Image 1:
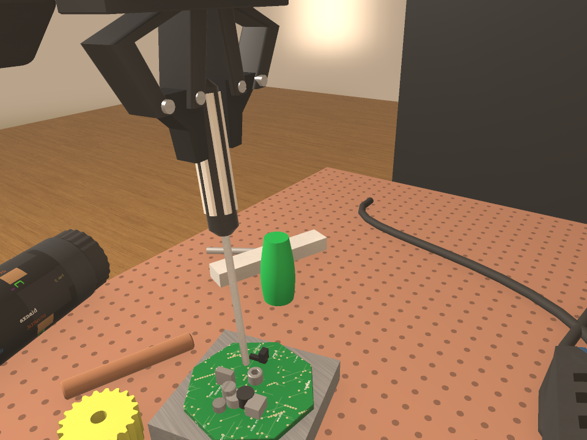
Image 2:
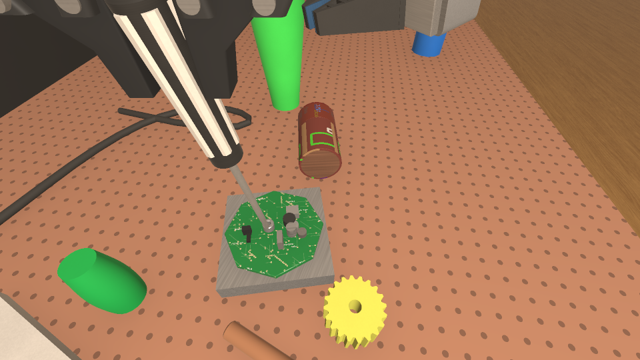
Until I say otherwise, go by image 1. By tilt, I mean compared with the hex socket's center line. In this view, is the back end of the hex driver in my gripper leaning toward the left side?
Yes

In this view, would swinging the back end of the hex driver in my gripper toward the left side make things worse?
Yes

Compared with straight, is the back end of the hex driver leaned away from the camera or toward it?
Away from the camera

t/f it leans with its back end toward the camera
false

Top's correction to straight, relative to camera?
8° toward the camera.

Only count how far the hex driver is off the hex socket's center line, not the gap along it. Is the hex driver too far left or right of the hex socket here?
left

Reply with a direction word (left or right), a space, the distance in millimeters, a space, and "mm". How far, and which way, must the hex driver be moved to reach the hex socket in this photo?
right 4 mm

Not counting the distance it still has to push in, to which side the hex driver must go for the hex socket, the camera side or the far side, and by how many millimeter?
To the camera side, 2 mm.

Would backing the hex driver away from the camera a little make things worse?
Yes

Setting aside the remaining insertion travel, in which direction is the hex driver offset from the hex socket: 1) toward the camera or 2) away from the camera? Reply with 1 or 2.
2
